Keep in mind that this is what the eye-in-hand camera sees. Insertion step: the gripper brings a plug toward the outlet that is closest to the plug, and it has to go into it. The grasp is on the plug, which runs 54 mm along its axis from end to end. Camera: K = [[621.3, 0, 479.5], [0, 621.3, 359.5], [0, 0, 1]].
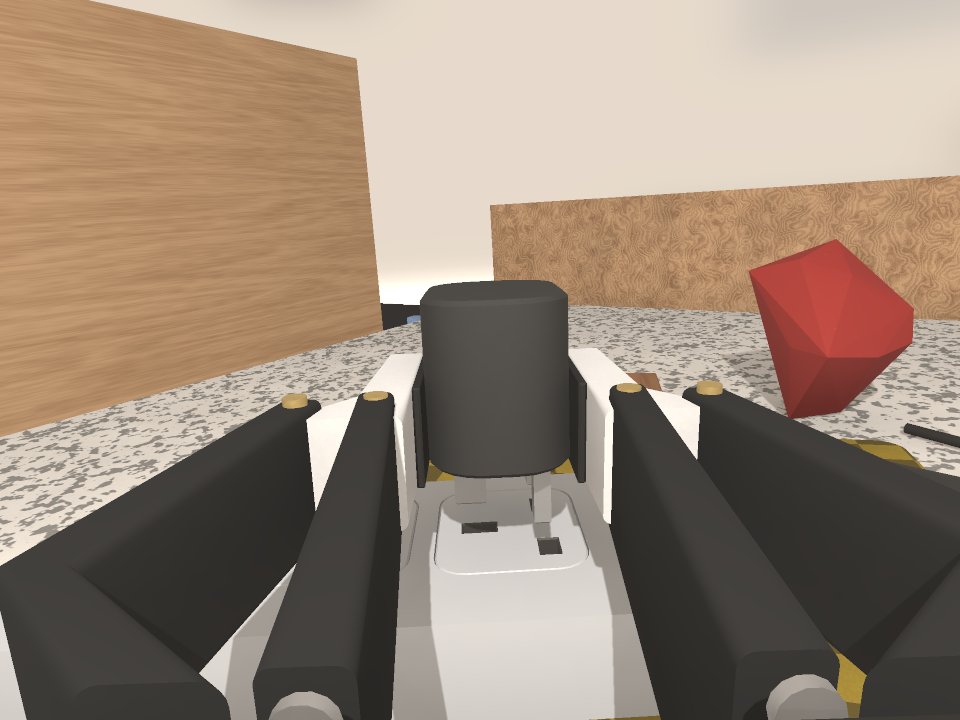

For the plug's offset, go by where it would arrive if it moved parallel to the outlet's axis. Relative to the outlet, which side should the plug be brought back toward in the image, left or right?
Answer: Right
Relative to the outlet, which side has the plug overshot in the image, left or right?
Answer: Left
